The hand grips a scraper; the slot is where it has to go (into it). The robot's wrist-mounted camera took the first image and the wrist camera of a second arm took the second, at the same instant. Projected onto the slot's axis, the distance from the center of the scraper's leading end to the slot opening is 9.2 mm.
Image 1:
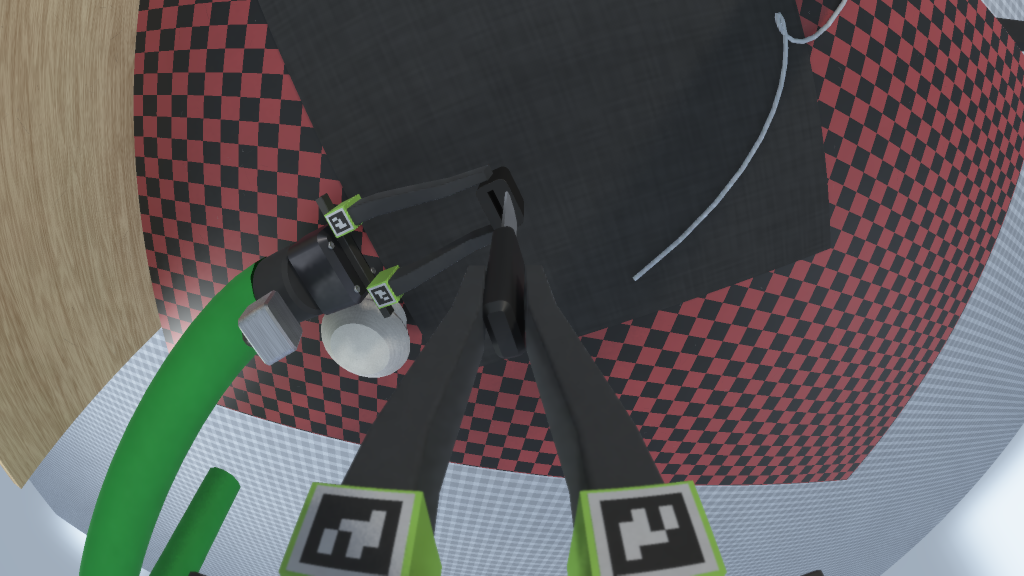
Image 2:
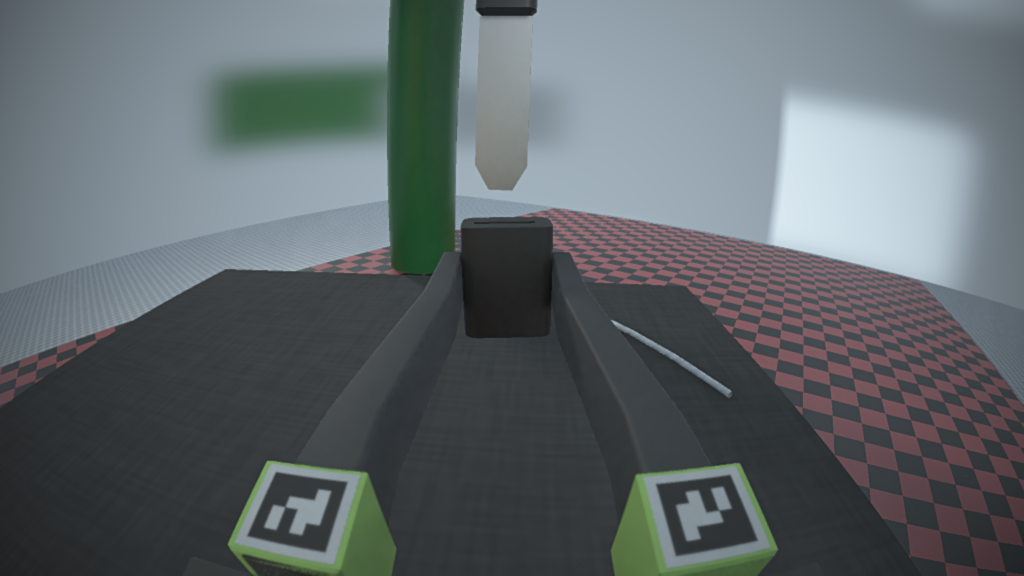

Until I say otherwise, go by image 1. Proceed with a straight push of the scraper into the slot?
No. Swing the scraper's tail end 2° nearer to the camera, pivoting on its tip. Turn it 9° anticlockwise, as seen from its tail end. Shift the scraper 6.6 mm to the left and 5.8 mm further from the camera. Then slide it straight in.

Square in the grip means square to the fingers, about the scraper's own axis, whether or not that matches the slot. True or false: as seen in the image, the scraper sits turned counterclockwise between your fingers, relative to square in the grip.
True

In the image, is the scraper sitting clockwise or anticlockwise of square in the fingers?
anticlockwise
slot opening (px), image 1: (498, 206)
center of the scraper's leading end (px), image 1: (511, 202)
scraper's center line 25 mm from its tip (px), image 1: (510, 219)
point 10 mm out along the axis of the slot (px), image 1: (497, 211)
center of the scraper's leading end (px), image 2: (500, 190)
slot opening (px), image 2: (504, 222)
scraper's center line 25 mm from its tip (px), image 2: (502, 113)
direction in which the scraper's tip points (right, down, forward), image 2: [-0.03, 0.94, 0.34]
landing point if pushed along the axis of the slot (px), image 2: (500, 217)
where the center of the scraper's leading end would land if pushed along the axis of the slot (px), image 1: (511, 197)

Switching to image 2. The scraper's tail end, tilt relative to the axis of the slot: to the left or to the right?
right

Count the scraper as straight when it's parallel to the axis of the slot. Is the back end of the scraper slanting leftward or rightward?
It slants rightward.

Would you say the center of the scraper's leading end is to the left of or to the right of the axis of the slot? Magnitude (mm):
1.3 mm left

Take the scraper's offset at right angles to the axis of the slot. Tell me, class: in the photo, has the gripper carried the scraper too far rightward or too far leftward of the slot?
It has carried it too far leftward.
